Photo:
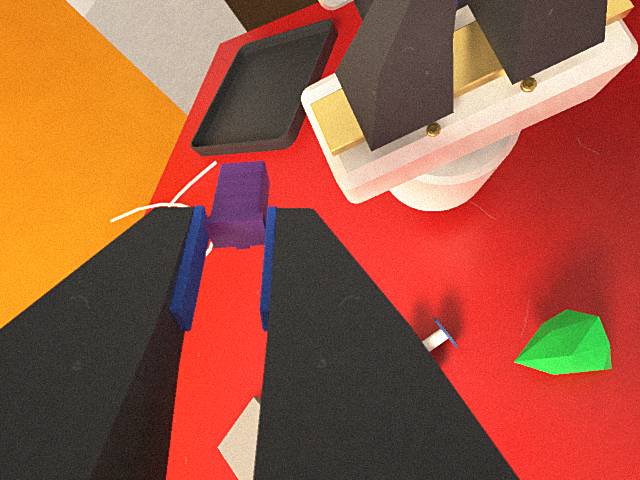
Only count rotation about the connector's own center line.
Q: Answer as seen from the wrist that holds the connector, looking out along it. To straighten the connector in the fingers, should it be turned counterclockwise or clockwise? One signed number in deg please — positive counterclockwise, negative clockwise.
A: -7
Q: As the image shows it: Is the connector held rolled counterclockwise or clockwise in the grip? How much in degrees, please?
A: counterclockwise, 7°
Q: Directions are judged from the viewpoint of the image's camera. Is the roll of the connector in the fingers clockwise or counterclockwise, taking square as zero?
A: counterclockwise
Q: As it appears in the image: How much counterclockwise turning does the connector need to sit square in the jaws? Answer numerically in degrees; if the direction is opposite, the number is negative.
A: -7
